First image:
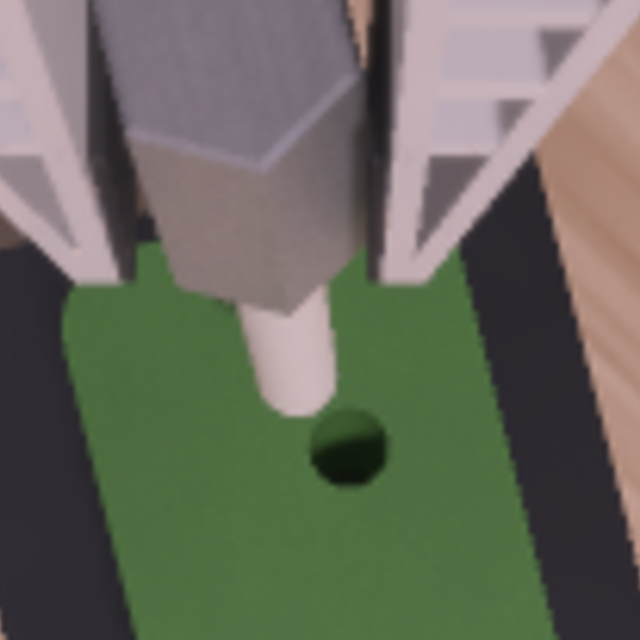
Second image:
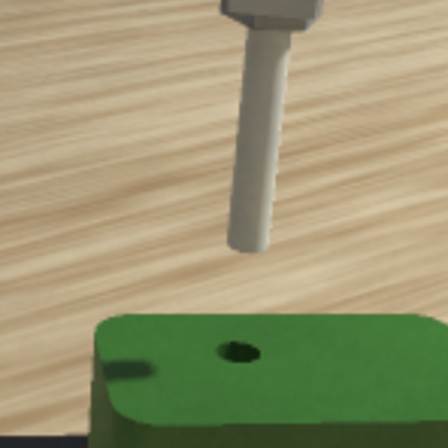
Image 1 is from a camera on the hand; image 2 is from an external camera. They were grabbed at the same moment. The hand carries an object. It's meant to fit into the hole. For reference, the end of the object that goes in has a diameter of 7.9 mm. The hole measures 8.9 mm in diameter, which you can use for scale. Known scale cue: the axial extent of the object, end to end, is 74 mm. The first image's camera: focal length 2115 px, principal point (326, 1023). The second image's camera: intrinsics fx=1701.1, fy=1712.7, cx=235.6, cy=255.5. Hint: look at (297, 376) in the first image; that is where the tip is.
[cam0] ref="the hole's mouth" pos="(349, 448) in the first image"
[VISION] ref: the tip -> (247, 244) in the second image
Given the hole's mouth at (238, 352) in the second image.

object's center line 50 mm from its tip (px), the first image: (256, 176)

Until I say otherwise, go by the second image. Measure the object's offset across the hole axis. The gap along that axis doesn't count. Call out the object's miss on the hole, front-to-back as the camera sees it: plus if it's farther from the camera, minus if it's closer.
-5.4 mm
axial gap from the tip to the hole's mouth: 0.0253 m
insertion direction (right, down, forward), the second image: [-0.09, 0.91, 0.40]
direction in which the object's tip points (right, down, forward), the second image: [-0.09, 0.89, 0.44]
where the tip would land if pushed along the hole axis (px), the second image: (235, 364)
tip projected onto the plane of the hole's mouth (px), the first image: (300, 446)
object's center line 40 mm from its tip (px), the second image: (268, 40)

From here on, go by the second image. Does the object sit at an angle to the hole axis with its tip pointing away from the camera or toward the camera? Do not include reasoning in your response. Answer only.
away

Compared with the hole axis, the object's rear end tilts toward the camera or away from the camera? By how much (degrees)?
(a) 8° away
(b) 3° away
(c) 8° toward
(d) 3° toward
d
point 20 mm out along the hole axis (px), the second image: (247, 258)

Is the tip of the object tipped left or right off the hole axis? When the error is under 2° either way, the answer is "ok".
ok
